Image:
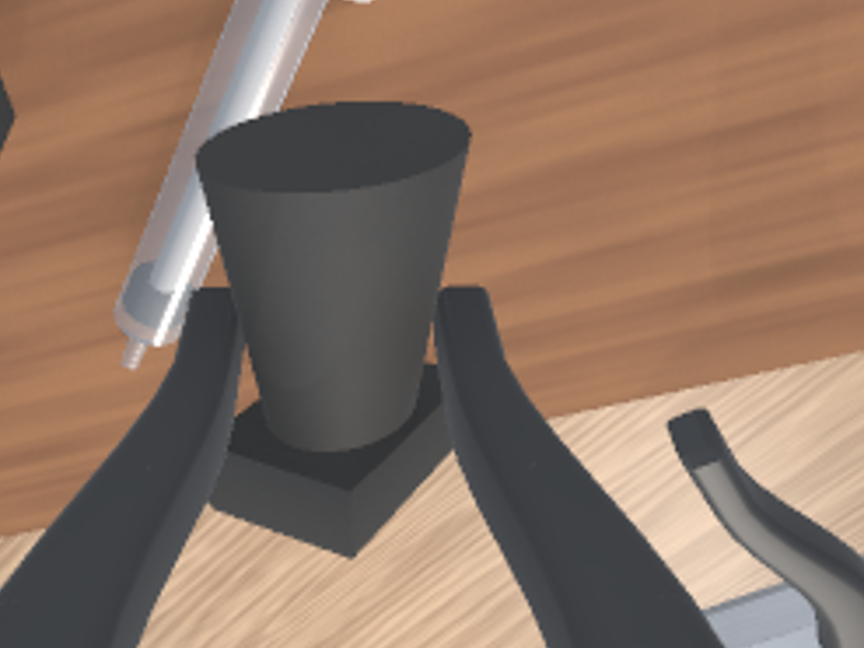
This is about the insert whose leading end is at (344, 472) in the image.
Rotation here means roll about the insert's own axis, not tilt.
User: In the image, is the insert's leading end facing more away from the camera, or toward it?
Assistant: Away

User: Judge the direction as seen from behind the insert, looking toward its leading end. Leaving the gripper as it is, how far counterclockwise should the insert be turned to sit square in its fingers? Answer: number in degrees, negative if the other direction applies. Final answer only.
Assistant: 31

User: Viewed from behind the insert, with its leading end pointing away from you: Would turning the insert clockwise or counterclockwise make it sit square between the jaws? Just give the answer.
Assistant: Counterclockwise

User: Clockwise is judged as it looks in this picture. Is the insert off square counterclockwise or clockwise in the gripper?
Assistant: Clockwise
